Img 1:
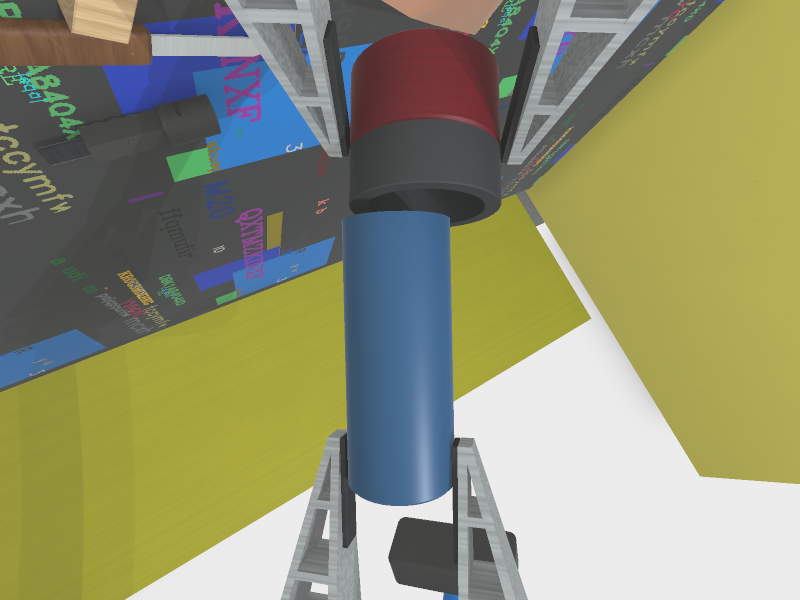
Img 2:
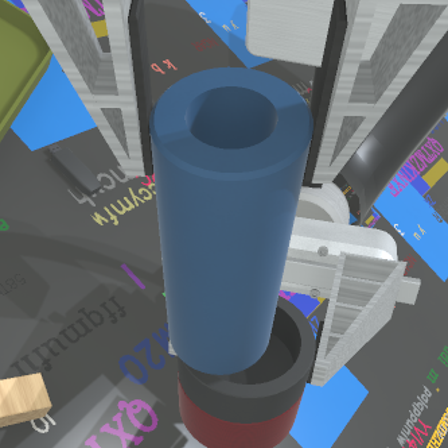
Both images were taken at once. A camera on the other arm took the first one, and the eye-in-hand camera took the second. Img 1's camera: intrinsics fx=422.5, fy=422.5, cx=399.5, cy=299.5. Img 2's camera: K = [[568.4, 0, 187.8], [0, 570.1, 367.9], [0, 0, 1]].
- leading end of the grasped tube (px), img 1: [395, 220]
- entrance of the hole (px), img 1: [424, 209]
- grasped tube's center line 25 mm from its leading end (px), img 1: [397, 299]
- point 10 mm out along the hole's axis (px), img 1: [424, 240]
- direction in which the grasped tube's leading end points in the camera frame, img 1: [-0.02, -1.00, -0.02]
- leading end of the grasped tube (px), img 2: [219, 329]
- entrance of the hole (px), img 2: [245, 338]
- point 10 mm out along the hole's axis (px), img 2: [248, 319]
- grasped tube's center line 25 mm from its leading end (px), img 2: [221, 285]
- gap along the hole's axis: 3.2 mm
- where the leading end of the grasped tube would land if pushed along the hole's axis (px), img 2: [218, 335]
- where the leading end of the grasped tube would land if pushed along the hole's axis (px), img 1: [395, 211]

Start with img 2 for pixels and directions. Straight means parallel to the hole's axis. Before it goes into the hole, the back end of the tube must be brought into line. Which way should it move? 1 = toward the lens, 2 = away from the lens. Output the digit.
2

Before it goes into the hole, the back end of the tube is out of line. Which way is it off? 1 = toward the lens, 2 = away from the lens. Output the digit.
1
